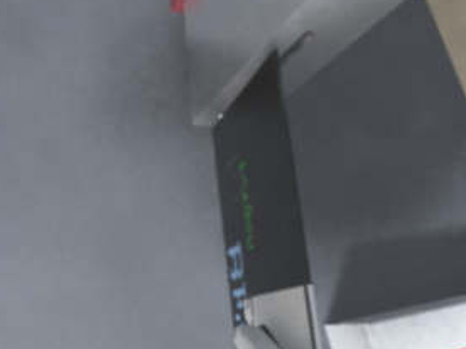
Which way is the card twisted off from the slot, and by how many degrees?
Counterclockwise, 5°
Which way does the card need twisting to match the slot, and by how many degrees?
Clockwise, 5°
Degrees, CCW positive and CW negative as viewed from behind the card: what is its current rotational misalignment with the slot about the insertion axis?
5°
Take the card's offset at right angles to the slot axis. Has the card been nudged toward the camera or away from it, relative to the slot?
Toward it
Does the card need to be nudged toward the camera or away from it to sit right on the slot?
Away from it
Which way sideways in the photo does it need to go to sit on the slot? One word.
right
